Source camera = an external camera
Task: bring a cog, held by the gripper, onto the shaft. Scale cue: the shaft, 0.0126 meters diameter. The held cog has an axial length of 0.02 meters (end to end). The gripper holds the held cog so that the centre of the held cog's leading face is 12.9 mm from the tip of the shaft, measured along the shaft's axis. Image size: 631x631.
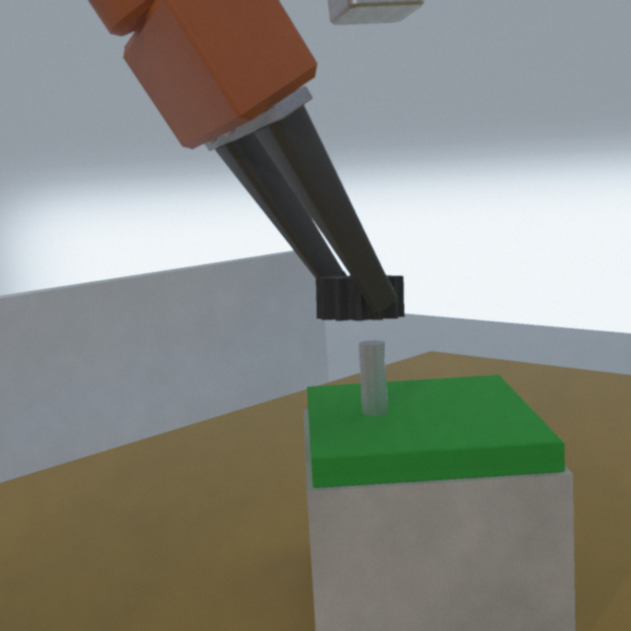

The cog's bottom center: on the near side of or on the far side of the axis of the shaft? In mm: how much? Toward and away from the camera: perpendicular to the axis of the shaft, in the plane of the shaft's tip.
Hard to tell from this view: somewhere between 3.0 mm to the near side and 8.0 mm to the far side. I'd look again from closer, or from another side.
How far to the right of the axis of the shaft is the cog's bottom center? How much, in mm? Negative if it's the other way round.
-4.7
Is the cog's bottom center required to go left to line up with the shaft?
No
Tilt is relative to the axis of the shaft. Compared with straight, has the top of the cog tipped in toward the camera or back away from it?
It has tipped 5 degrees back away from the camera.
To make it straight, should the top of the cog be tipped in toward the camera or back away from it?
It should be tipped 5 degrees in toward the camera.
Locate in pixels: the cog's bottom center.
[360, 317]
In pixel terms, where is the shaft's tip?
[371, 342]
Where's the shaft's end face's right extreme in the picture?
[384, 342]
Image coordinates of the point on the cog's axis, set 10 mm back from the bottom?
[360, 296]
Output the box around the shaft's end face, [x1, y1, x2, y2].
[358, 340, 384, 345]
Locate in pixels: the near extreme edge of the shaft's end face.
[371, 345]
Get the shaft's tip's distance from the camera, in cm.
46.3 cm
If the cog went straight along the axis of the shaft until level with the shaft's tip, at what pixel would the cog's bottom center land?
[362, 343]
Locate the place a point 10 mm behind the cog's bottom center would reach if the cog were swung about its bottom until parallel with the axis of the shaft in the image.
[359, 296]
